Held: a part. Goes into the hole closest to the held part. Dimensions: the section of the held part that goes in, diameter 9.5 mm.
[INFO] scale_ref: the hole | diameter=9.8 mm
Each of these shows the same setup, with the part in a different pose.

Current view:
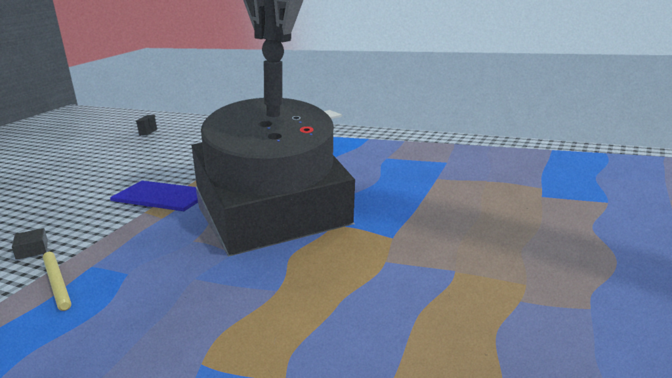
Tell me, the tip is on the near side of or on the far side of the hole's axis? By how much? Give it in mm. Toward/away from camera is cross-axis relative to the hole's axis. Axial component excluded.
Near side, 4 mm
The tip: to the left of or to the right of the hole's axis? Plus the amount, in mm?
0 mm
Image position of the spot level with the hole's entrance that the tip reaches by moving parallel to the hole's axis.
[274, 138]
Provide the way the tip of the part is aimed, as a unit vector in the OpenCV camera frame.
[-0.03, 0.92, 0.39]

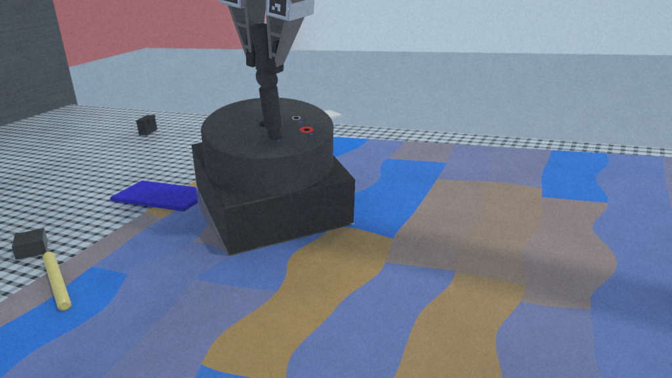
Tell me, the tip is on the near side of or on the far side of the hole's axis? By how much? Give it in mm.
Near side, 5 mm
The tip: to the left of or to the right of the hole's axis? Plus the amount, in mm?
0 mm
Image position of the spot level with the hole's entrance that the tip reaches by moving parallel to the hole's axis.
[275, 139]
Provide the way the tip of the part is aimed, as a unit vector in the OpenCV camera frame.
[0.07, 0.81, 0.58]

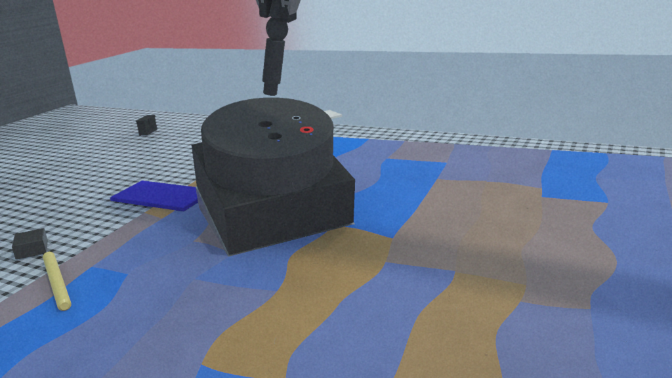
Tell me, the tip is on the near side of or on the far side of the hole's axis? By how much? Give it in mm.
Far side, 3 mm
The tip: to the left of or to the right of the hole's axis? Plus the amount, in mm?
Left, 2 mm
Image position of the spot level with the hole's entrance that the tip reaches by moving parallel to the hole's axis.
[271, 133]
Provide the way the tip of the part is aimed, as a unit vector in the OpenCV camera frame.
[-0.15, 0.91, 0.39]

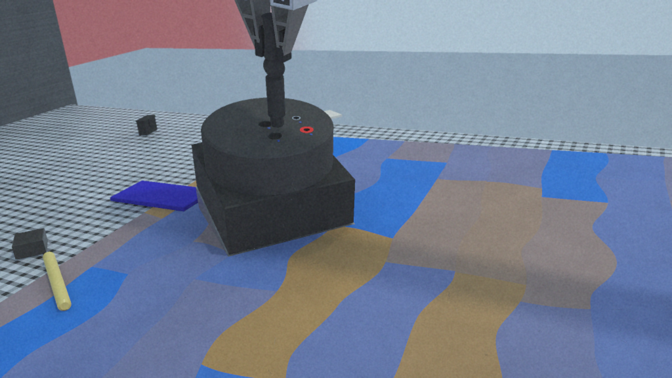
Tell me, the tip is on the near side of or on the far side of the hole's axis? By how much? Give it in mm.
Far side, 5 mm
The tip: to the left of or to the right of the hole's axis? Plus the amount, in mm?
Right, 2 mm
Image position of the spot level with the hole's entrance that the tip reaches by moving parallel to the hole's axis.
[277, 132]
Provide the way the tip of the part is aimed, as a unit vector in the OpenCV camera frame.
[-0.01, 0.81, 0.59]

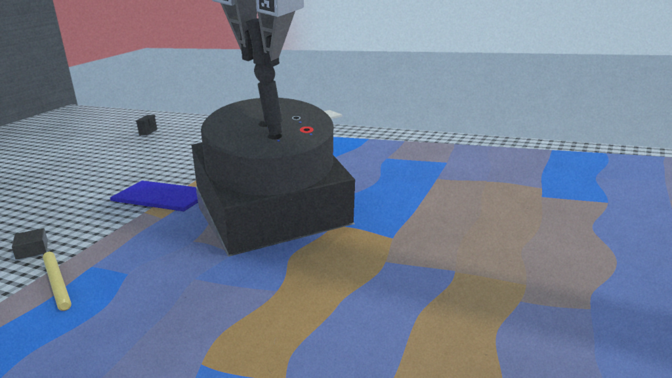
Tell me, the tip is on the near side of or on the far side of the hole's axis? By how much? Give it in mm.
Far side, 1 mm
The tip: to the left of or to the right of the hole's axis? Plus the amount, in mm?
Right, 1 mm
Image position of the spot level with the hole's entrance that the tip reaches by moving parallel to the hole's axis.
[275, 135]
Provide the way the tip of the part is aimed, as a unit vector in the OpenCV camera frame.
[0.12, 0.88, 0.45]

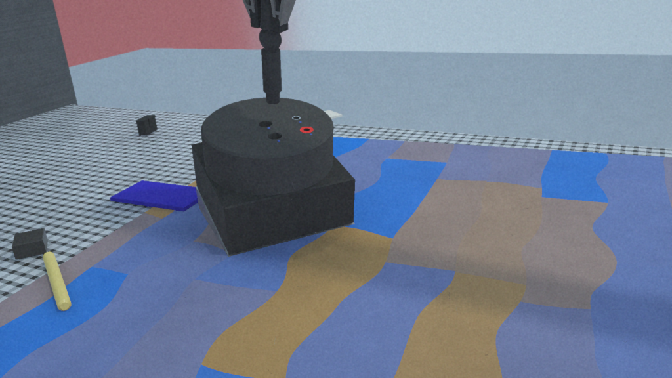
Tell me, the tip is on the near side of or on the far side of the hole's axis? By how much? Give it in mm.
0 mm
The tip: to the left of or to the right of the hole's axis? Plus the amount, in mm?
0 mm
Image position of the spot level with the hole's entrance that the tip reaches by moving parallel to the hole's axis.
[274, 135]
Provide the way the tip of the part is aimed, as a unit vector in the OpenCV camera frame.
[-0.02, 0.84, 0.54]

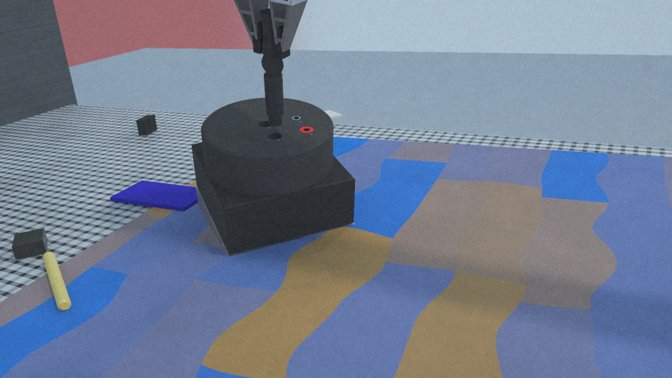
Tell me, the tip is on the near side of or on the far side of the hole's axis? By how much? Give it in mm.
Near side, 1 mm
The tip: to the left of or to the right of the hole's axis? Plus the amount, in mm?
Right, 1 mm
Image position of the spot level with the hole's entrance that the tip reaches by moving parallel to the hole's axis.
[276, 136]
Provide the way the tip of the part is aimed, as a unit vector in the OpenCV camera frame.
[-0.01, 0.82, 0.57]

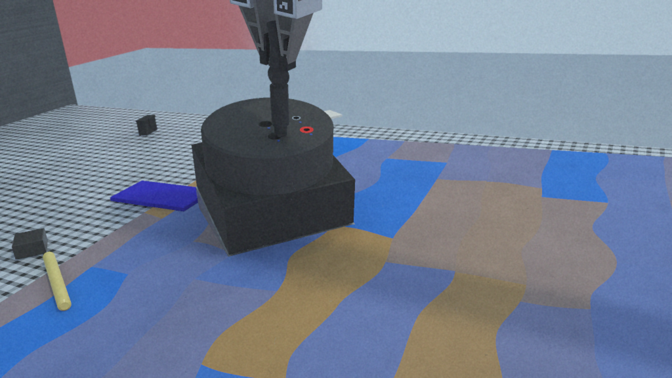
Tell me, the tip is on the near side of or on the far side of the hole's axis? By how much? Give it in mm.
Near side, 3 mm
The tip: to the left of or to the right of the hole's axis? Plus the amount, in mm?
Right, 4 mm
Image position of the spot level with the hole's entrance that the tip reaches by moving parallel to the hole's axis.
[281, 137]
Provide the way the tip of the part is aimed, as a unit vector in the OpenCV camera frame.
[-0.01, 0.83, 0.56]
